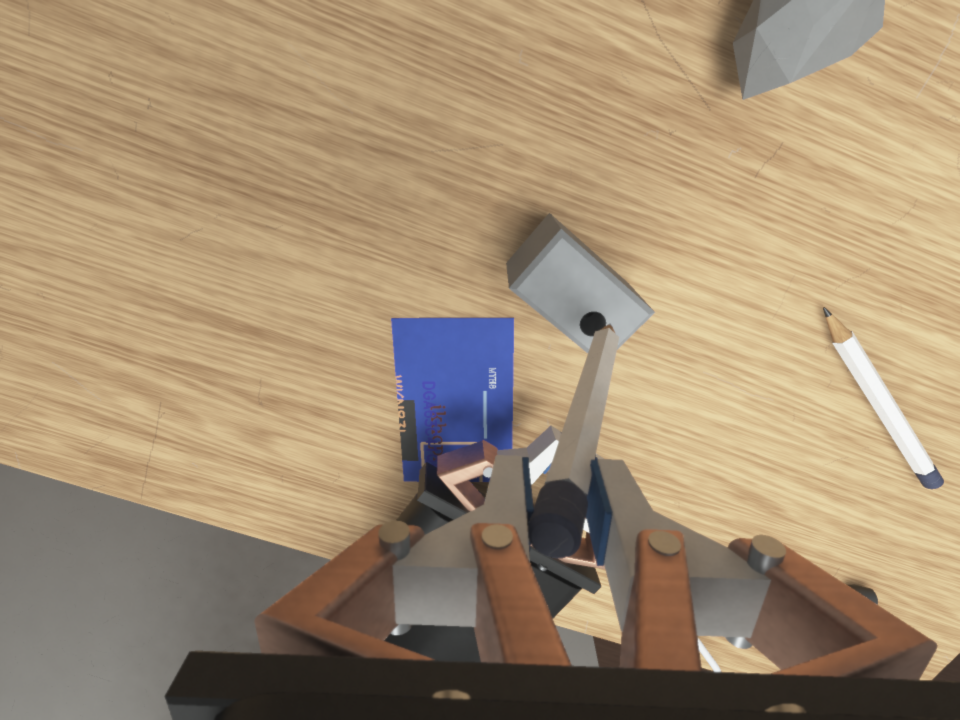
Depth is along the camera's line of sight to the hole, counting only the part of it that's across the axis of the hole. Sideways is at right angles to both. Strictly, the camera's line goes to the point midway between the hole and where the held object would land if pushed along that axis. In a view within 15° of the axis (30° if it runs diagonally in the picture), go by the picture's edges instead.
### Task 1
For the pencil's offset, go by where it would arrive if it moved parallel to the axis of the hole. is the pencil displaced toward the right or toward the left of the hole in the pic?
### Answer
toward the right

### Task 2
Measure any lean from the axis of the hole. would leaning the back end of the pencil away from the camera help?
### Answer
yes

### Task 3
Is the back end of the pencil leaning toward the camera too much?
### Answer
Yes

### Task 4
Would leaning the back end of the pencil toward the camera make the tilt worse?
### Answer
Yes

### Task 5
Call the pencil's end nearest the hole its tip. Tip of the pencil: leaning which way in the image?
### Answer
Right

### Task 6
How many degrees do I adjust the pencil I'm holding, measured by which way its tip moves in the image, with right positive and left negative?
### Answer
-13°

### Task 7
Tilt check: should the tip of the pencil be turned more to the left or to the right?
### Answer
left
